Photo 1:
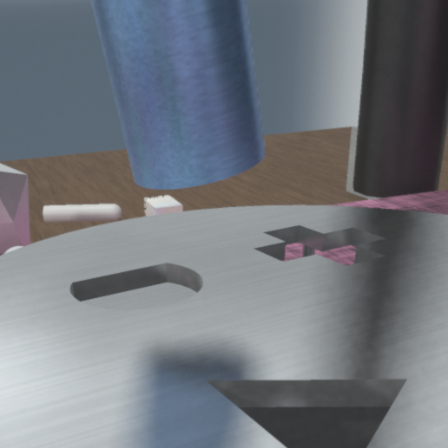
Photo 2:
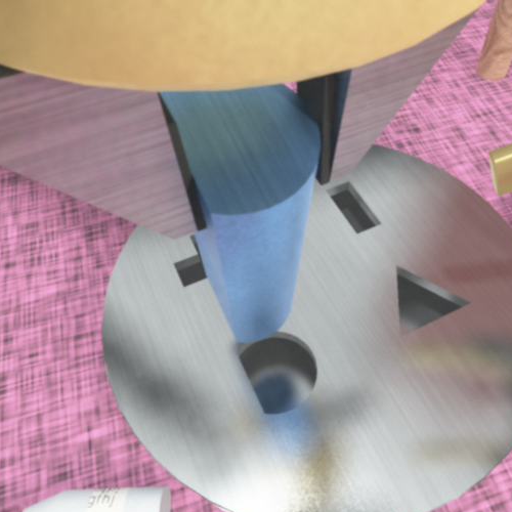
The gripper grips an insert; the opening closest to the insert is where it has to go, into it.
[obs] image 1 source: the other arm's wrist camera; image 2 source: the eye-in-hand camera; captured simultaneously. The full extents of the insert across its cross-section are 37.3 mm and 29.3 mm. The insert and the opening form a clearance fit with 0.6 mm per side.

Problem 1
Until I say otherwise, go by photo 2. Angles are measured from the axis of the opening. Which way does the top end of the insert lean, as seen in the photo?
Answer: Right
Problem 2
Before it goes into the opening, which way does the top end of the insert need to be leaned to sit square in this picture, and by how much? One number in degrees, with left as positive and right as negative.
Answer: 3°
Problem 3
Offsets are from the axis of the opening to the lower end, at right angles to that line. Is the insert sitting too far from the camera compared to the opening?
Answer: Yes
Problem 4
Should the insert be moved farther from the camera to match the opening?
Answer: No
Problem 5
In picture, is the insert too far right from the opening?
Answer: No
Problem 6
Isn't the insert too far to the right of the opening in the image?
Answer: No
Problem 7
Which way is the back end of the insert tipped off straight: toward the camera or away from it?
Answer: The back end is tipped toward the camera.
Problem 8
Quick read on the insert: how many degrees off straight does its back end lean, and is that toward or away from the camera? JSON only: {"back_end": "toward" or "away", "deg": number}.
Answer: {"back_end": "toward", "deg": 11}
